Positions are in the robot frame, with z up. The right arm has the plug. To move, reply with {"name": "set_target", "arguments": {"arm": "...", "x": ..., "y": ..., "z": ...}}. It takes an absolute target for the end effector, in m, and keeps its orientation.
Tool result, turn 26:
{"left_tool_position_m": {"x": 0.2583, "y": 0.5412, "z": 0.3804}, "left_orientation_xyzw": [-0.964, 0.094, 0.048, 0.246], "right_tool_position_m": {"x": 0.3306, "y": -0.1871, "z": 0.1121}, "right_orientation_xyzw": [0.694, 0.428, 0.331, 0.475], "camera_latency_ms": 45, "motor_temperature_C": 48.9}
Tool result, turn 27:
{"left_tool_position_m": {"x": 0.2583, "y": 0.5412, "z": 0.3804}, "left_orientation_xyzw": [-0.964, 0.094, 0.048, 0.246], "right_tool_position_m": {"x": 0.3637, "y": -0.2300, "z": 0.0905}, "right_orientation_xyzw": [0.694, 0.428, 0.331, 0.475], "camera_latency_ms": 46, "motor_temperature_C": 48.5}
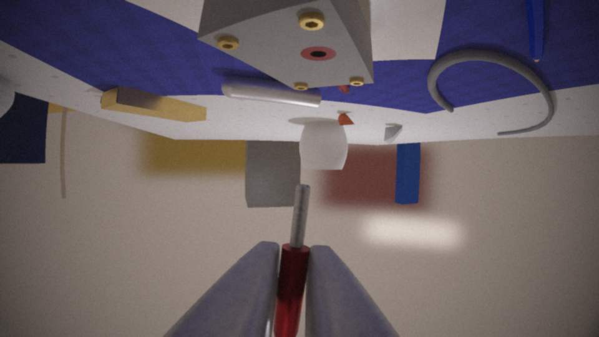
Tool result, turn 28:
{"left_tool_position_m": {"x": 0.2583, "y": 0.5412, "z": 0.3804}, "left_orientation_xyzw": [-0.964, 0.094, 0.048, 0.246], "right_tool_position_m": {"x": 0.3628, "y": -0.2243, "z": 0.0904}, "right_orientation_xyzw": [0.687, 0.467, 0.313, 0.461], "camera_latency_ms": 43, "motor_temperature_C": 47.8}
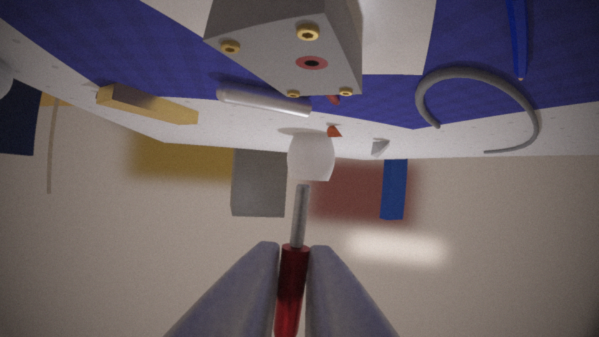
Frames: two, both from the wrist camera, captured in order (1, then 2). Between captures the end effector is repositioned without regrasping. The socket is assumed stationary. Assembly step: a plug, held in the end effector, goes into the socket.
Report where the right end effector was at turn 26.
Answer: {"x": 0.3306, "y": -0.1871, "z": 0.1121}
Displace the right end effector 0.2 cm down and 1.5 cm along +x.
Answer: {"name": "set_target", "arguments": {"arm": "right", "x": 0.3778, "y": -0.2243, "z": 0.0884}}
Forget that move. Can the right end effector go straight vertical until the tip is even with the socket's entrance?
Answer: {"name": "set_target", "arguments": {"arm": "right", "x": 0.3628, "y": -0.2243, "z": 0.0548}}
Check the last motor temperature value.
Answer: 47.8 C
